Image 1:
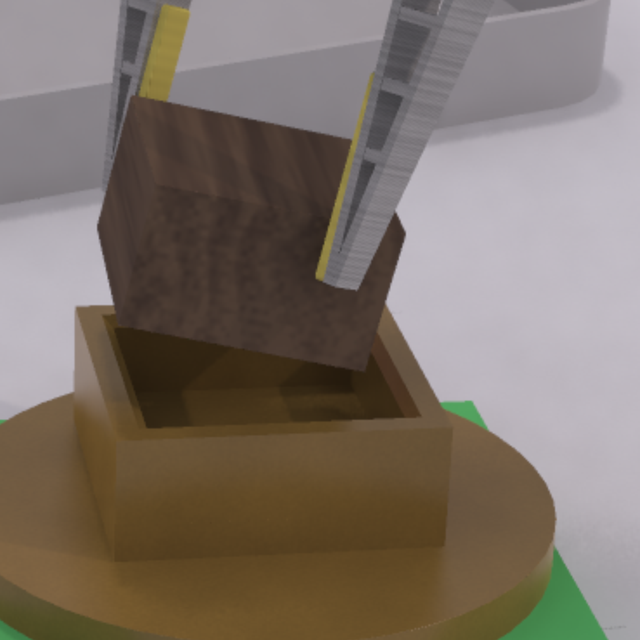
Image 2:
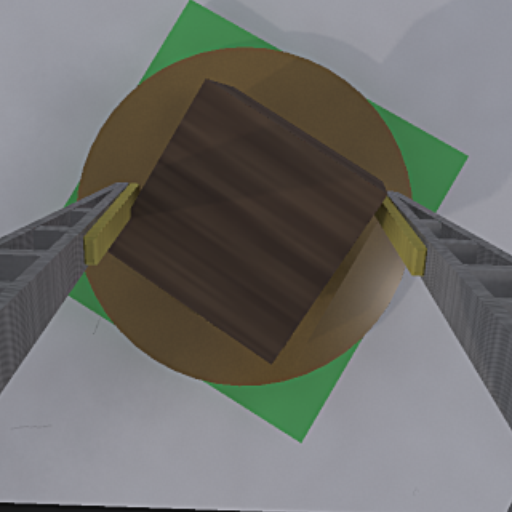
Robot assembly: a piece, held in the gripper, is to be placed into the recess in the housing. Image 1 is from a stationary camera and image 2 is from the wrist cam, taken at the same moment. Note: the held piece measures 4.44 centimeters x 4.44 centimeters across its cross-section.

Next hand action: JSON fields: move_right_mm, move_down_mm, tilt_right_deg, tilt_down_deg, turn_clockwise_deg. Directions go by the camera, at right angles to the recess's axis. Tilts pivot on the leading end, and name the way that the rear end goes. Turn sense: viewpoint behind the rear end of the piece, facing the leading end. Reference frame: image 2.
{"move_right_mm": -3.1, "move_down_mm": 5.0, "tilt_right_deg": 7, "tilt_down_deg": -10, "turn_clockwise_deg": -2}

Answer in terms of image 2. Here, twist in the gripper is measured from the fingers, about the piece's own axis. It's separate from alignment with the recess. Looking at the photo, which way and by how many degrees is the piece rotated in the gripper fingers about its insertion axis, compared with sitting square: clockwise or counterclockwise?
clockwise, 30.1°

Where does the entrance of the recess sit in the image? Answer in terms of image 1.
[256, 364]

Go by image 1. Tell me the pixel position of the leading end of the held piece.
[226, 297]

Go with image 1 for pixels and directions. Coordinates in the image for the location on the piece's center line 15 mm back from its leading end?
[247, 221]

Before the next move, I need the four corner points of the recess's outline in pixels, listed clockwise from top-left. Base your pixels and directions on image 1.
[113, 318], [355, 309], [408, 412], [148, 423]

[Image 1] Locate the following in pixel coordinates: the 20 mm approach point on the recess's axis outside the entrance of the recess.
[260, 262]

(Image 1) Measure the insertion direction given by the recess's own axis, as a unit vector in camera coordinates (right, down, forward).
[-0.02, 0.91, 0.40]

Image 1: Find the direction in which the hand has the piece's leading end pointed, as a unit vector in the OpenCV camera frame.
[-0.24, 0.89, 0.38]

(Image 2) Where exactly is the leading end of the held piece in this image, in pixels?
[261, 206]

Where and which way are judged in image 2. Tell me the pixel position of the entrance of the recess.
[252, 225]

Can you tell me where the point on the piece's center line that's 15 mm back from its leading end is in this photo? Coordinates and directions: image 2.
[249, 215]

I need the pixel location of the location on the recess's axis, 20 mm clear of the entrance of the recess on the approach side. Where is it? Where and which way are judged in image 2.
[247, 225]

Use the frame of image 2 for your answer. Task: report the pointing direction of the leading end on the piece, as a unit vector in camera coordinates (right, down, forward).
[0.19, -0.11, 0.98]

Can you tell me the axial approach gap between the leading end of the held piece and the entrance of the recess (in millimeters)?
13.3

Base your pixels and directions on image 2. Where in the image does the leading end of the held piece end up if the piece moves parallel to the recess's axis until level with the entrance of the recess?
[263, 208]

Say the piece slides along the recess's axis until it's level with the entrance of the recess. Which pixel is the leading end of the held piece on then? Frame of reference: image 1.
[224, 365]

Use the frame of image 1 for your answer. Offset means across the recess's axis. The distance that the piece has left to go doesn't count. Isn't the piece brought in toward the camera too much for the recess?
Yes
